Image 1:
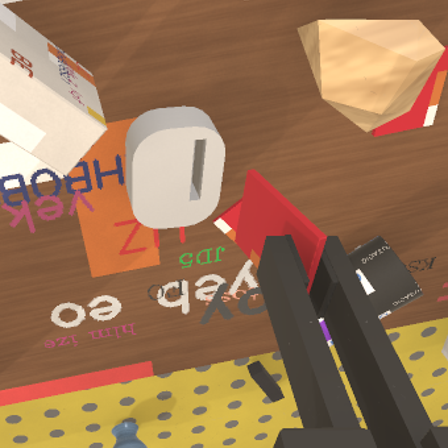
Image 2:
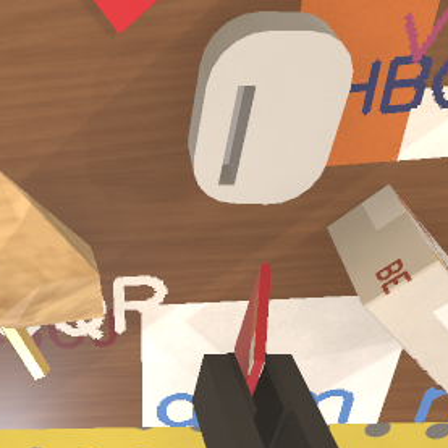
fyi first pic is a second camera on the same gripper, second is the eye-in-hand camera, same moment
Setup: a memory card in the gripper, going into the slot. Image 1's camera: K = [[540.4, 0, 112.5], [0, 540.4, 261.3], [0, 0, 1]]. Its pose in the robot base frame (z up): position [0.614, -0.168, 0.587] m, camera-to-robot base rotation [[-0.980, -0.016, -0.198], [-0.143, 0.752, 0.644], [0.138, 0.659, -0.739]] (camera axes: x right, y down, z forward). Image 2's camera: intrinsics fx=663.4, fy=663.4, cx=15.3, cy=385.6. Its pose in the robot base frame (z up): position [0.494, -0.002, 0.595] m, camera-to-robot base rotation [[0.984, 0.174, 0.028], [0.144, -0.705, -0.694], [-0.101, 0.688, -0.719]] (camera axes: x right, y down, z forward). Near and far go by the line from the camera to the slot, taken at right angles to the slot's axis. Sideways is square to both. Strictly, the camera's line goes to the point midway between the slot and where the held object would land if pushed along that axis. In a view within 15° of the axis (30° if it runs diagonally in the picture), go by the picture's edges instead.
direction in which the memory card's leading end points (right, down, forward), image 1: [-0.33, -0.61, 0.72]
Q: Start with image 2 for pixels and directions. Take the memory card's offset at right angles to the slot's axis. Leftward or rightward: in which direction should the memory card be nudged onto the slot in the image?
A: Rightward
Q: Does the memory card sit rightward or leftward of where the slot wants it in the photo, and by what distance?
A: Leftward, 7.1 mm
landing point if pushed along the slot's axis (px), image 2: (225, 203)
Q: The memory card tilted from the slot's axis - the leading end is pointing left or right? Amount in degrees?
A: right, 11°
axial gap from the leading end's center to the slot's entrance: 0.0482 m
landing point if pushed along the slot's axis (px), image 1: (199, 125)
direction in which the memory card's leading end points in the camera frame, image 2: [0.29, -0.68, 0.67]
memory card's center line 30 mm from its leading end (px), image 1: (306, 272)
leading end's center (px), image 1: (243, 206)
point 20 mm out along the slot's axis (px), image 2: (247, 173)
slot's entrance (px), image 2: (236, 138)
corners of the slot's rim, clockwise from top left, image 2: (238, 85), (256, 86), (234, 185), (218, 185)
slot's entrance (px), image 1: (197, 171)
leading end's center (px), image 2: (252, 307)
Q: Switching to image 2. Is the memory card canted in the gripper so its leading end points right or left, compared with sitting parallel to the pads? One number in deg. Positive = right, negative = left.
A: 18
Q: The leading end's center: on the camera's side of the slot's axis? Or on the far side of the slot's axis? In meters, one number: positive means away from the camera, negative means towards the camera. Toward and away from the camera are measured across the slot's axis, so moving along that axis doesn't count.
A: 0.0171
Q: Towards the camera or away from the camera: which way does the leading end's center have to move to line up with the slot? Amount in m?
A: towards, 0.0171 m
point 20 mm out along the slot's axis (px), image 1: (212, 202)
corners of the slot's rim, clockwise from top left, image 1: (194, 140), (206, 139), (200, 199), (189, 200)
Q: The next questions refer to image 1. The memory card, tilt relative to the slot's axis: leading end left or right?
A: left
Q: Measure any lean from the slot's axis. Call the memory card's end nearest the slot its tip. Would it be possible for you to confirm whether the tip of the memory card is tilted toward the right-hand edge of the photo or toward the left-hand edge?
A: It is tilted toward the left-hand edge.
